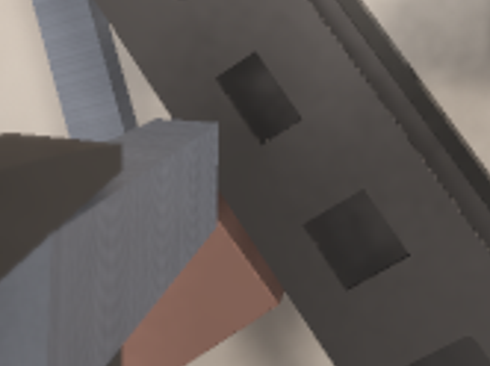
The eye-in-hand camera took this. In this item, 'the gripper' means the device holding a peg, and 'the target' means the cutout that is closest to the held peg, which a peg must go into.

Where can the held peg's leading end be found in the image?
(185, 172)
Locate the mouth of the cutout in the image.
(257, 98)
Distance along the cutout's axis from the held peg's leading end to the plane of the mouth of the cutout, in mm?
Can't tell exactly from this far: probably 46 to 72 mm. A closer look would help.
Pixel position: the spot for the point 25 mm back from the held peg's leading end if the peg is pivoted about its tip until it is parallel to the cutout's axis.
(148, 209)
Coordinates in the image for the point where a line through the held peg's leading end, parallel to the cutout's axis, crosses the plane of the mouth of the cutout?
(247, 110)
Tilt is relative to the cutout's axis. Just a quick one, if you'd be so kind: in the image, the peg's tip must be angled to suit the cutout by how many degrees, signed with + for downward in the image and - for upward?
-5.8°
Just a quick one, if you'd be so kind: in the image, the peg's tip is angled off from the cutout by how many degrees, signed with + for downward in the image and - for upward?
+5.8°
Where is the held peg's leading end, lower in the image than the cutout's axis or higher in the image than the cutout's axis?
lower
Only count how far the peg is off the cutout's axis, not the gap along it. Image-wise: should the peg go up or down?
Up
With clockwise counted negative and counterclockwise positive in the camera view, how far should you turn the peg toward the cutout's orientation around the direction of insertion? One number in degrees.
+36.0°
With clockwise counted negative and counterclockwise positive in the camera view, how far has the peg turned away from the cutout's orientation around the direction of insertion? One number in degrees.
-36.0°
